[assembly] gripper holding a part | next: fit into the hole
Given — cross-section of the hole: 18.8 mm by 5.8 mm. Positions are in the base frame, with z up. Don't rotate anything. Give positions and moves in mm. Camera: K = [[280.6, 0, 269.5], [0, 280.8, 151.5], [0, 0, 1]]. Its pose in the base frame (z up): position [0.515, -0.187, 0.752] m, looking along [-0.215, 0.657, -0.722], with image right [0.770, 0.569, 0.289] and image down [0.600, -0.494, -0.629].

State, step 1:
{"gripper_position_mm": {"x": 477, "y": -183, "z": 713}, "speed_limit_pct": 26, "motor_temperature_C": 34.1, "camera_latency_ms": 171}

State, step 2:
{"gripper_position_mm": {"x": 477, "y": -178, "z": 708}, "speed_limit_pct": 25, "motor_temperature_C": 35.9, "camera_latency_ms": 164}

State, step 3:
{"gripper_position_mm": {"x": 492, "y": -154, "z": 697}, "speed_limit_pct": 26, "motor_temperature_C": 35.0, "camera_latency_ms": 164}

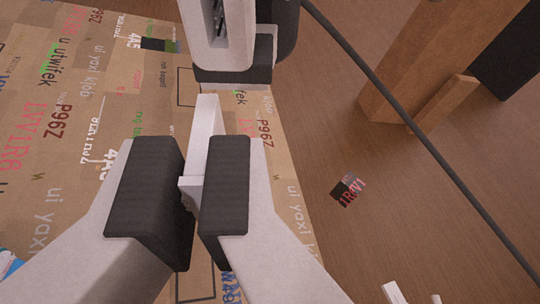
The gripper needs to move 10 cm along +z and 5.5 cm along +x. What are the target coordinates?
{"x": 547, "y": -154, "z": 797}
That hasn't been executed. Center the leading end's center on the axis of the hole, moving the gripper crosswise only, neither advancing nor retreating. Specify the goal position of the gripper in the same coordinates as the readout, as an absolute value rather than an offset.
{"x": 489, "y": -158, "z": 713}
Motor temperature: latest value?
35.0 C
